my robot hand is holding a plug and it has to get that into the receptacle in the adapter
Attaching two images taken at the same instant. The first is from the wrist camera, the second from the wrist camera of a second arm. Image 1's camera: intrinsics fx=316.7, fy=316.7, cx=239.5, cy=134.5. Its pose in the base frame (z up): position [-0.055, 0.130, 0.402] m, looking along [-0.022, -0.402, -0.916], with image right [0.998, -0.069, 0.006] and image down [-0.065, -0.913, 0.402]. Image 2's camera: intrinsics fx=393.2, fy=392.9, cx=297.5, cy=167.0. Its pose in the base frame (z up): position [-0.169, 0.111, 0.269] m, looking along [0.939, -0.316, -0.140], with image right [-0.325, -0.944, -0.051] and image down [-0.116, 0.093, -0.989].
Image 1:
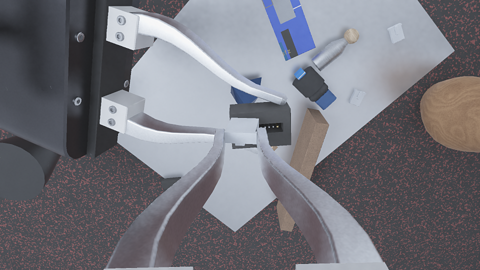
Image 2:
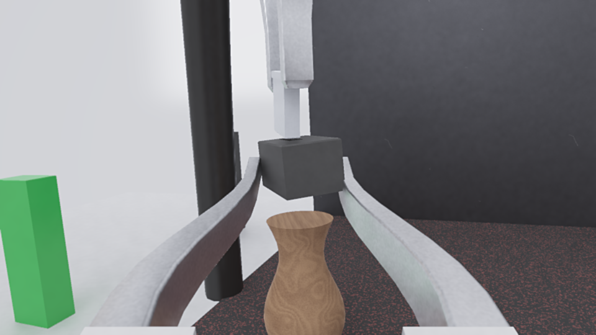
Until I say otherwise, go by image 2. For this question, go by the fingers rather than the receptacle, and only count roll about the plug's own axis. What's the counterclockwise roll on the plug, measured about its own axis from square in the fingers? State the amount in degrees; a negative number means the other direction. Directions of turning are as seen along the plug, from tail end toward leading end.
0.2
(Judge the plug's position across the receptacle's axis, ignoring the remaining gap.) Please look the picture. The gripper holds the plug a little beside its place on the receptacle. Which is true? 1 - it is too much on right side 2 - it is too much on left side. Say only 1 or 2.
2
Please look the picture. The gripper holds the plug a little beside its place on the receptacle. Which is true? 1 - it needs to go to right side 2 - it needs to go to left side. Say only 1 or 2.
1
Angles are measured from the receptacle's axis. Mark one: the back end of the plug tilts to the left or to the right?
right
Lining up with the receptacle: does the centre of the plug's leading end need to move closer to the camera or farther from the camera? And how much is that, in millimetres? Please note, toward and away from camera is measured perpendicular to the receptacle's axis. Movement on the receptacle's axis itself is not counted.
farther, 12.4 mm
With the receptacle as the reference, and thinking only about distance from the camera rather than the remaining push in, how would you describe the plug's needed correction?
Further from the camera
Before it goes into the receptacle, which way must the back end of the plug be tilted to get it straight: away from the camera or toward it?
The back end must be tilted 8.1° away from the camera.
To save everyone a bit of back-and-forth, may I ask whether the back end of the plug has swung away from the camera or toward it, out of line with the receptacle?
Toward
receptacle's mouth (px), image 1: (269, 128)
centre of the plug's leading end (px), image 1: (245, 122)
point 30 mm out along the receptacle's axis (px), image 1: (276, 153)
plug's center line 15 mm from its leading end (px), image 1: (240, 134)
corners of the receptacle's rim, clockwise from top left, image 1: (255, 124), (283, 122), (283, 131), (256, 133)
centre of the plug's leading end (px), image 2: (286, 134)
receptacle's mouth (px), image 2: (290, 139)
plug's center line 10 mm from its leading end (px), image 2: (285, 101)
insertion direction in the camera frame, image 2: [0.10, 0.98, 0.15]
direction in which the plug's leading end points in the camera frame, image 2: [0.01, 0.96, 0.28]
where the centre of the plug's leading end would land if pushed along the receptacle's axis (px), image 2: (287, 142)
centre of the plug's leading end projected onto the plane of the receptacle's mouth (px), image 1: (245, 120)
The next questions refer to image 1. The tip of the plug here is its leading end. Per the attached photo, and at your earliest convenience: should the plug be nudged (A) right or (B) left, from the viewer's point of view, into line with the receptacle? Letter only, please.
A
